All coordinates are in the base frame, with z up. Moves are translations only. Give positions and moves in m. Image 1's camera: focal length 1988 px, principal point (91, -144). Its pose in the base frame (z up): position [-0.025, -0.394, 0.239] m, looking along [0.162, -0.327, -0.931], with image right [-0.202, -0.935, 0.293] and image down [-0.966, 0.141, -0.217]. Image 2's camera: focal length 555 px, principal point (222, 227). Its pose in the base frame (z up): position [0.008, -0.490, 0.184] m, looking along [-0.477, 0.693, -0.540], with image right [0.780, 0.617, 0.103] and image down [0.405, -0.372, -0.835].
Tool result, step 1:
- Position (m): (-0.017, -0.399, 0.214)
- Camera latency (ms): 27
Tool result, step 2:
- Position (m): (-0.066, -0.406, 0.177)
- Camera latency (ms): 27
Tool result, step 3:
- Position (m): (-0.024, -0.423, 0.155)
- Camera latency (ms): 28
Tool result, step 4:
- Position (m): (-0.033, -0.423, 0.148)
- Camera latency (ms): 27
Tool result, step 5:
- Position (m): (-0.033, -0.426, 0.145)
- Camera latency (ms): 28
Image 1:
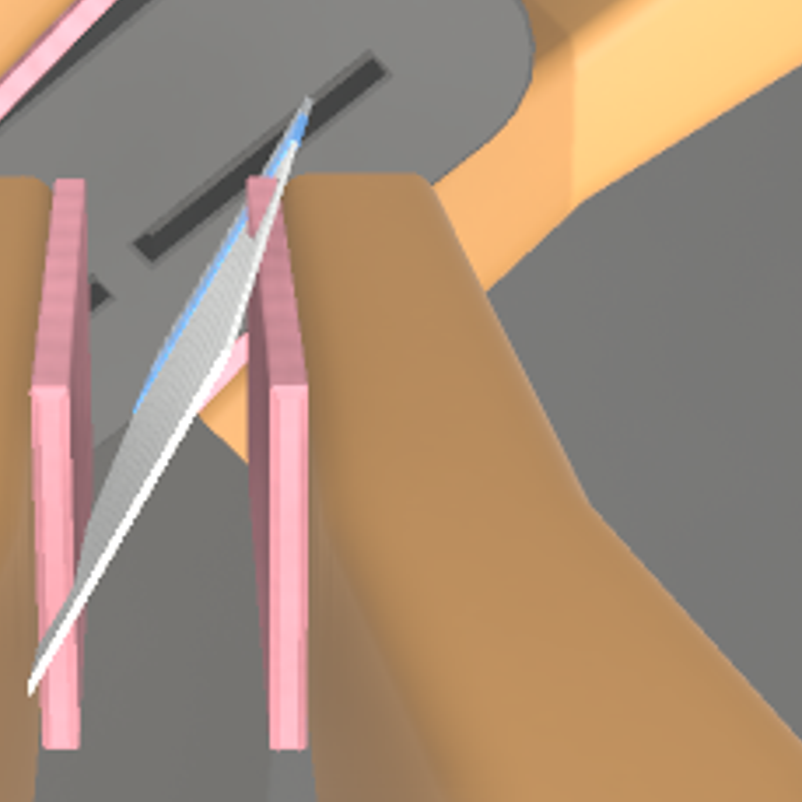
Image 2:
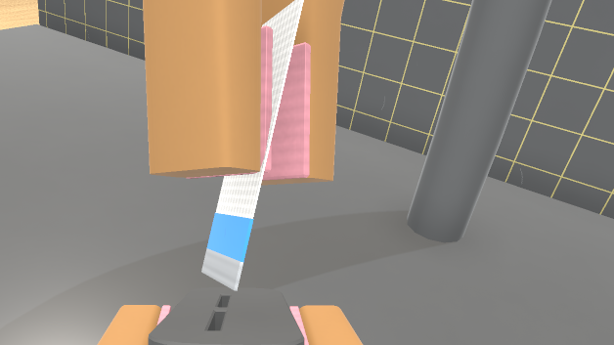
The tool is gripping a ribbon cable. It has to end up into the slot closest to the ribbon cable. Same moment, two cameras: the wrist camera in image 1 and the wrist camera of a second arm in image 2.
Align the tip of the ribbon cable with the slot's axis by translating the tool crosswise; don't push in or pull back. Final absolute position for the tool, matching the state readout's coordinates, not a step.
(-0.032, -0.427, 0.146)
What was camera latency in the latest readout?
28 ms
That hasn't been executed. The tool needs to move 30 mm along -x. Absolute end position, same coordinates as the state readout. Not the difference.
(-0.063, -0.426, 0.145)
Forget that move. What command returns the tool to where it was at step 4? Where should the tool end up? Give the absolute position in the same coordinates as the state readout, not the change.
(-0.033, -0.423, 0.148)
